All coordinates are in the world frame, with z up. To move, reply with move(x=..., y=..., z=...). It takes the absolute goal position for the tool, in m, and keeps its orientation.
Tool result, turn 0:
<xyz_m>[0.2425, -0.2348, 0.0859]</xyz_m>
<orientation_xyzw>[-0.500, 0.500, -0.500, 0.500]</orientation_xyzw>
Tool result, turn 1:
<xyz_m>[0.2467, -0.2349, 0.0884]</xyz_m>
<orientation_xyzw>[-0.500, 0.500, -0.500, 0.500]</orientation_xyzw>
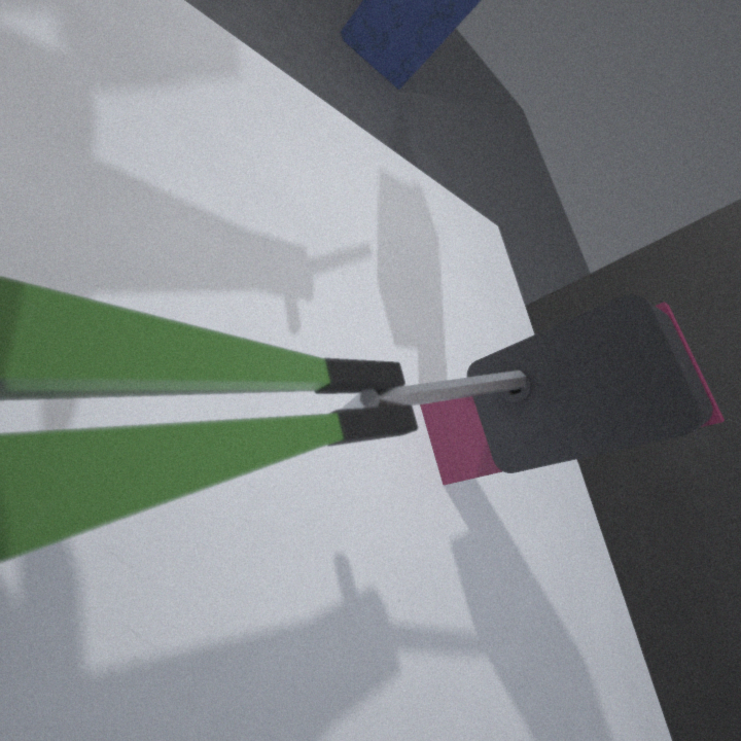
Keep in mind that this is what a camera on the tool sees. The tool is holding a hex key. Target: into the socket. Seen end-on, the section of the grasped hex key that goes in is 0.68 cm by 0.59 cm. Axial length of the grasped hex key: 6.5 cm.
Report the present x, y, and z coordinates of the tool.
[0.2467, -0.2349, 0.0884]
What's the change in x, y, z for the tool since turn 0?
[0.0042, -0.0001, 0.0025]
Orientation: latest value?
[-0.500, 0.500, -0.500, 0.500]
